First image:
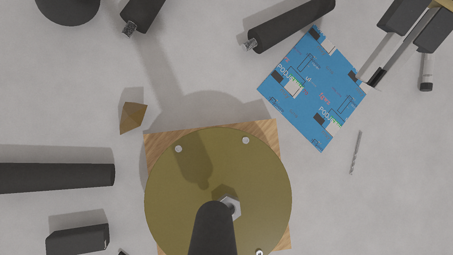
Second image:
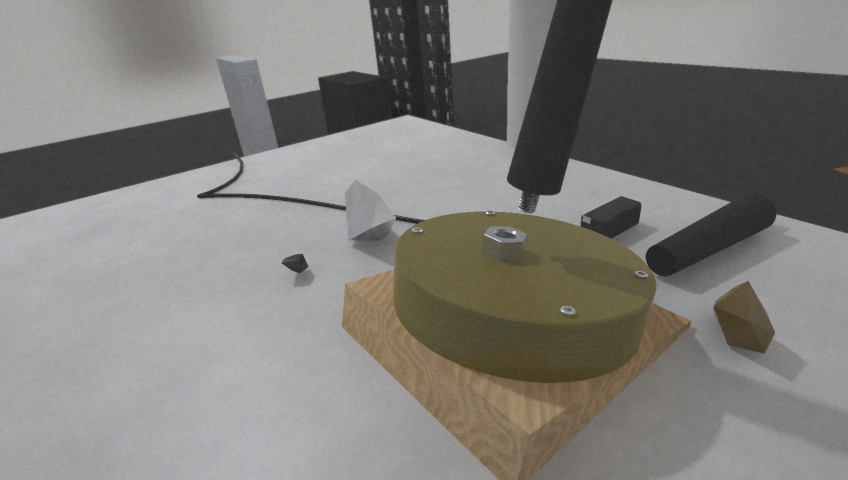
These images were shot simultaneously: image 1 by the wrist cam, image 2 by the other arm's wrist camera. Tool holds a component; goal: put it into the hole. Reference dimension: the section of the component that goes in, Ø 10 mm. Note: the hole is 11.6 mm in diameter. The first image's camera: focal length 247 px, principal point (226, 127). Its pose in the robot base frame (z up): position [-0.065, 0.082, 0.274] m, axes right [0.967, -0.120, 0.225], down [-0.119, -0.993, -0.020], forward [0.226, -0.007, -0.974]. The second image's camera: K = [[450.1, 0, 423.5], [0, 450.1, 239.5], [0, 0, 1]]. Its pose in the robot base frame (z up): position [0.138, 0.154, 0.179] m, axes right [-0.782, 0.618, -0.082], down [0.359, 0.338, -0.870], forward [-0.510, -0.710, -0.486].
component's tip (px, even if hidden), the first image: (214, 215)
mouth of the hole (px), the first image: (228, 210)
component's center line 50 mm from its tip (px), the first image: (213, 232)
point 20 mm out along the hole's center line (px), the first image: (230, 218)
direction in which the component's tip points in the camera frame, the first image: [-0.04, 0.14, 0.99]
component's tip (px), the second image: (526, 209)
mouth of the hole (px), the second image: (505, 233)
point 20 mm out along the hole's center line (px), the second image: (510, 198)
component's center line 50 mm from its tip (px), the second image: (551, 118)
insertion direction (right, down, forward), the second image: [-0.06, 0.92, 0.39]
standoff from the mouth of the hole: 12.1 mm
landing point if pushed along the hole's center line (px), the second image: (523, 230)
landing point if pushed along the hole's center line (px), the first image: (214, 210)

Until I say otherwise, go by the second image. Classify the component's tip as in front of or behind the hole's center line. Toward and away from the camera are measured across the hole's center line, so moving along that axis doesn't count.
behind

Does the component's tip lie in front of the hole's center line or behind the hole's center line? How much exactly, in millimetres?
behind, 9.1 mm

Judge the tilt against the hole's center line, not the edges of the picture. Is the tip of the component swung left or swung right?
It's swung left.

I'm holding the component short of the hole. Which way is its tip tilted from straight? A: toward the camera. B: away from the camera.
B

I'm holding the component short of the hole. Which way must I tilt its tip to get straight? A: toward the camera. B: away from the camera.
A

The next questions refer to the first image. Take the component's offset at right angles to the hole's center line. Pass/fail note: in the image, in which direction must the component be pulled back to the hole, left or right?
Right

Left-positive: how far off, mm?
12.8 mm
